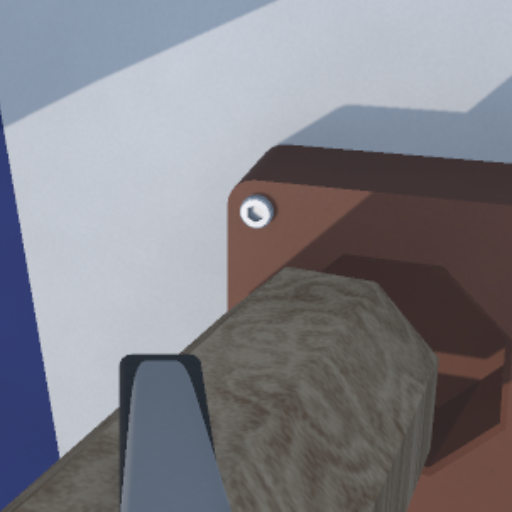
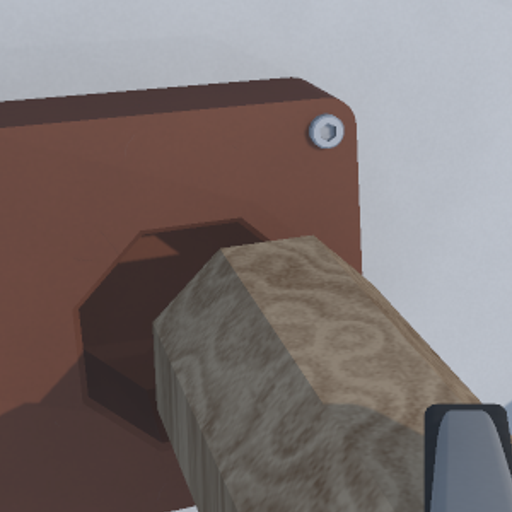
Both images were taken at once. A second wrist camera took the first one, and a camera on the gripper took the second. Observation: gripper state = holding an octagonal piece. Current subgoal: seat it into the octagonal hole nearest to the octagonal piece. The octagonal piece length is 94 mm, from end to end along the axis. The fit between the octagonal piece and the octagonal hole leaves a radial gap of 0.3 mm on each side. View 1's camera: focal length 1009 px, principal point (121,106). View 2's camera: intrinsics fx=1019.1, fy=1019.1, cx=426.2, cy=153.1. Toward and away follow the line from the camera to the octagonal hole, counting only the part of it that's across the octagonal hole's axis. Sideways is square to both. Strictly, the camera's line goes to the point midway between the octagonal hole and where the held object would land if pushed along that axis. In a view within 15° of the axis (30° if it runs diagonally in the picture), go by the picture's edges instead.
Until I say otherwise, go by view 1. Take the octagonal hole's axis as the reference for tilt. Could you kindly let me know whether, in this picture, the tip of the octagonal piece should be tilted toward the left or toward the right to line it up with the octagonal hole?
The tip should be tilted toward the left.
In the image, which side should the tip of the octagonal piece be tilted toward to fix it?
Left
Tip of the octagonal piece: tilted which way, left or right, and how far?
5.2° to the right
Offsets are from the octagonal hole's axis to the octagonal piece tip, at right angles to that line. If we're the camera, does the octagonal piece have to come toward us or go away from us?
toward us
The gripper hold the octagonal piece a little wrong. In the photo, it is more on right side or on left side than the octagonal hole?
Left side
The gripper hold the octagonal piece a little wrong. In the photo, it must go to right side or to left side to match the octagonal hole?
Right side
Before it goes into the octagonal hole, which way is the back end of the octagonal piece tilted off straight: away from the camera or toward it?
The back end is tilted 5.1° toward the camera.
